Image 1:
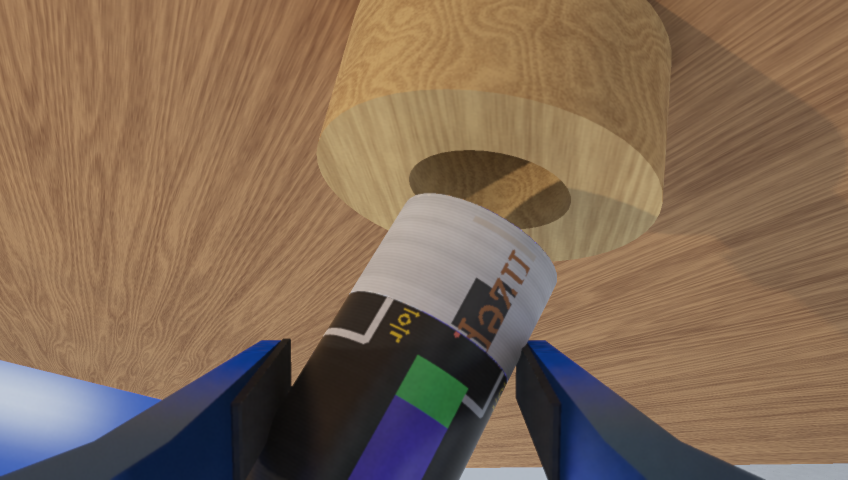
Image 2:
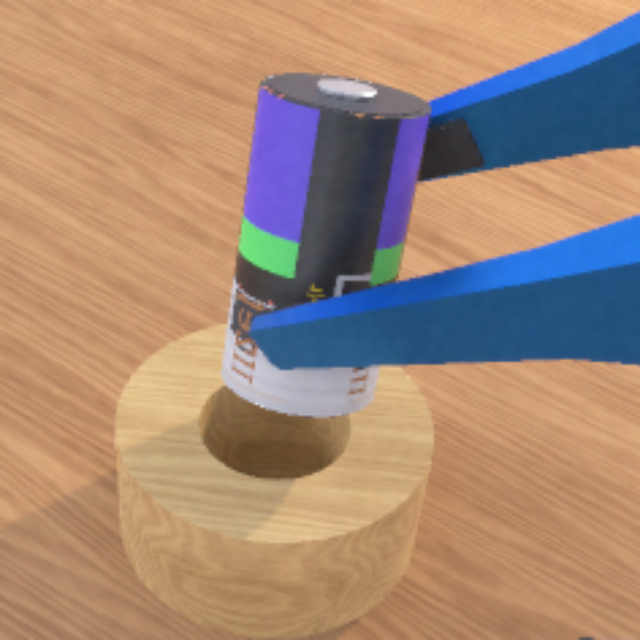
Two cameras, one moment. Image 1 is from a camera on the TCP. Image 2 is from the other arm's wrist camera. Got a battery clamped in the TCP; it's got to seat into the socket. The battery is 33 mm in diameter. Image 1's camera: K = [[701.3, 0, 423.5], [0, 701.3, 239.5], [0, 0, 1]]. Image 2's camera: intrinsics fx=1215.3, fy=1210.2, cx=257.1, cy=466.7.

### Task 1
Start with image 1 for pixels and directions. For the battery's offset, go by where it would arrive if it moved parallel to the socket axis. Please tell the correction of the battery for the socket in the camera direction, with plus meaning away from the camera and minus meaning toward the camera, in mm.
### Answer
+4.3 mm
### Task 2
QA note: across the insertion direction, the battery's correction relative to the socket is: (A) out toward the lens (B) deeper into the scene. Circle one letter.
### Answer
B
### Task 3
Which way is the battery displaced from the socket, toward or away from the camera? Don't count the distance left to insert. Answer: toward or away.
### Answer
toward
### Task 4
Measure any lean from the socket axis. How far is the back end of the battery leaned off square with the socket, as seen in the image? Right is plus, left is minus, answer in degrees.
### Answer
-18°
